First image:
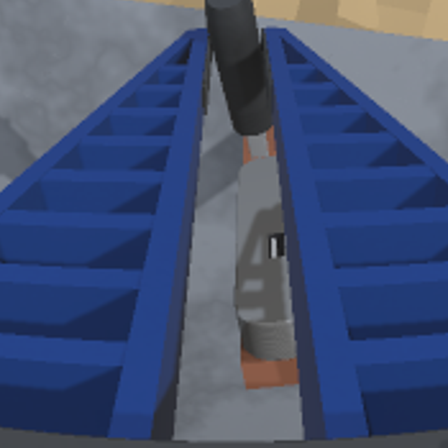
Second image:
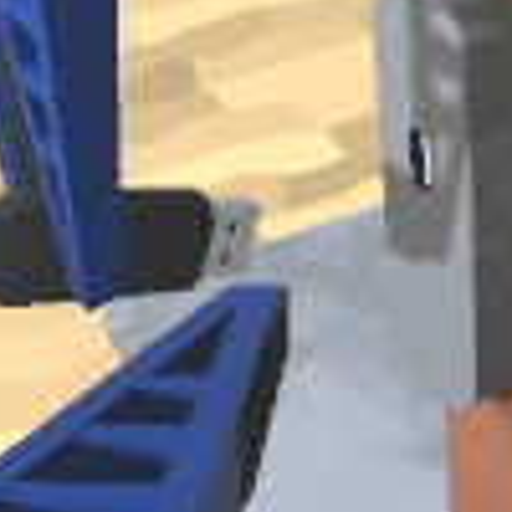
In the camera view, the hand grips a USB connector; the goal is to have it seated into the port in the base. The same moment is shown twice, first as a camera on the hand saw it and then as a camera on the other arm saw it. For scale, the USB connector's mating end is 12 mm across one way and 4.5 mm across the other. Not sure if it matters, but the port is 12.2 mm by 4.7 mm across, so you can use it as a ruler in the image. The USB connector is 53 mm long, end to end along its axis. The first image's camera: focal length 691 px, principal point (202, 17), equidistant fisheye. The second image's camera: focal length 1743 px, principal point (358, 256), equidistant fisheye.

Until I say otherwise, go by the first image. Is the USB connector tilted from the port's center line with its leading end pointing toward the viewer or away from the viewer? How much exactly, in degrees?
away, 27°
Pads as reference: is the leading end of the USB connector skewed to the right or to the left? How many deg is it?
right, 8°
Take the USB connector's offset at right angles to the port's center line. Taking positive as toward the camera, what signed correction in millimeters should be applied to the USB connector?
-5.6 mm
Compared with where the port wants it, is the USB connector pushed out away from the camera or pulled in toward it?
Pulled in
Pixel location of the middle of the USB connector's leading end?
(257, 138)
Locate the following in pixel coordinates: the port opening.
(276, 244)
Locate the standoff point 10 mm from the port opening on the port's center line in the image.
(271, 217)
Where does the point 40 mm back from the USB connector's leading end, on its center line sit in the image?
(233, 31)
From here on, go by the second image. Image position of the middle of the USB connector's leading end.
(245, 235)
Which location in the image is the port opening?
(419, 160)
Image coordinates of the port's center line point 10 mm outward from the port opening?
(377, 185)
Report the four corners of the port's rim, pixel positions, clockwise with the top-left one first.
(408, 126), (428, 136), (430, 194), (411, 183)
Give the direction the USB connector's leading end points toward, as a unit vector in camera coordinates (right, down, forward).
[0.68, -0.05, 0.73]
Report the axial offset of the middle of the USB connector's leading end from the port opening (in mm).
38.3 mm
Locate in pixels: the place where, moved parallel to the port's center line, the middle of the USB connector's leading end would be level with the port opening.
(418, 133)
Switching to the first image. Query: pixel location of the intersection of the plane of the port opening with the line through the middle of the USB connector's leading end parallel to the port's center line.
(277, 256)
